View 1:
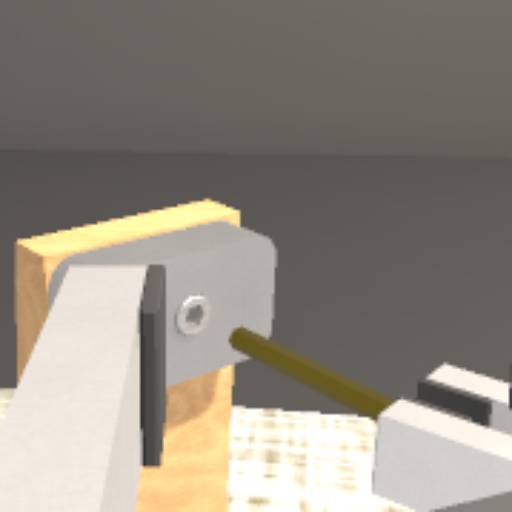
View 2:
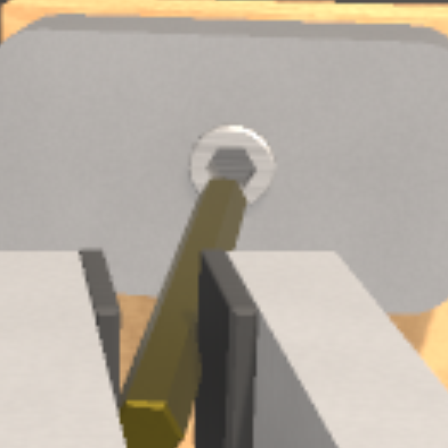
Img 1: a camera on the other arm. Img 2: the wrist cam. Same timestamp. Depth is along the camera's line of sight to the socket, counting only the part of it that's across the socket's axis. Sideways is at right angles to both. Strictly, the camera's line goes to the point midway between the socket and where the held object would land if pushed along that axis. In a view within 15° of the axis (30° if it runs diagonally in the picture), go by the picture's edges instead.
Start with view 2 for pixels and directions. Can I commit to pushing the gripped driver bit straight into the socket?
Yes. It's lined up and straight, so guide it straight in.

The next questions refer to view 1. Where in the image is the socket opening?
[194, 316]

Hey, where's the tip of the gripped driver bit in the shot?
[236, 337]

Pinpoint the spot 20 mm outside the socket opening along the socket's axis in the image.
[243, 341]

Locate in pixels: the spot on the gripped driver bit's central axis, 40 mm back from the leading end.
[348, 393]

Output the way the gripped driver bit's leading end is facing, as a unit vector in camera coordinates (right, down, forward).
[-0.65, -0.24, 0.72]

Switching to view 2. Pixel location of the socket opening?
[230, 168]

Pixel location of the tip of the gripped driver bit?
[222, 198]

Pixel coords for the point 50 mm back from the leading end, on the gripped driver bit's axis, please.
[181, 324]

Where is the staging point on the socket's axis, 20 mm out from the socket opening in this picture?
[218, 204]

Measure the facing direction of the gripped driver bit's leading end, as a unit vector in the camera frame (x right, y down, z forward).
[0.23, -0.21, 0.95]

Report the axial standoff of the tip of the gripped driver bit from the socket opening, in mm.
17.1 mm

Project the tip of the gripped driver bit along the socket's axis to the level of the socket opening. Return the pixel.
[232, 168]

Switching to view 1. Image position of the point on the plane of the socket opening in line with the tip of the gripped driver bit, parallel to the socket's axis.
[195, 316]
